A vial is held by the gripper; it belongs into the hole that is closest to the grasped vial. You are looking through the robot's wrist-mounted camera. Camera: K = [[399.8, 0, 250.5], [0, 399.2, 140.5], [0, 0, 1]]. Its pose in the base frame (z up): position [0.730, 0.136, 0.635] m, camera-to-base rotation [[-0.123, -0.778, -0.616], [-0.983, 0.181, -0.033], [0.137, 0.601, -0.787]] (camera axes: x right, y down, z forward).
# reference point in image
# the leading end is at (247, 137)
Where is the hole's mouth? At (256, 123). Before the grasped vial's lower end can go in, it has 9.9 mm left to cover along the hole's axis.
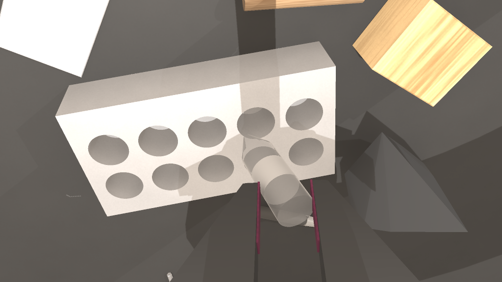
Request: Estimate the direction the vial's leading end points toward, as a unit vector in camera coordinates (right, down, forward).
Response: [-0.36, -0.54, 0.76]

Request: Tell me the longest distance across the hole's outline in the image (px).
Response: 38

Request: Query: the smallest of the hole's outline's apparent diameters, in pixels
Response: 31

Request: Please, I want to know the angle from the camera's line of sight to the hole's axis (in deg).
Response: 36

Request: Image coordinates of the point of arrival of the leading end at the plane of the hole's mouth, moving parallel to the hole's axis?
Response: (244, 125)

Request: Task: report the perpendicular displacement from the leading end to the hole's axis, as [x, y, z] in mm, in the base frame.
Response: [-0.4, -5.5, 0.0]

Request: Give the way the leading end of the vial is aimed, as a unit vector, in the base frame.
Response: [0.00, 0.23, -0.97]

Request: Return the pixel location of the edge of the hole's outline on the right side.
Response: (274, 119)

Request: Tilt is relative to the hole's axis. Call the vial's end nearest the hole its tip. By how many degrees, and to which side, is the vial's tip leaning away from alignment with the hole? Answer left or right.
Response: 14 degrees, left
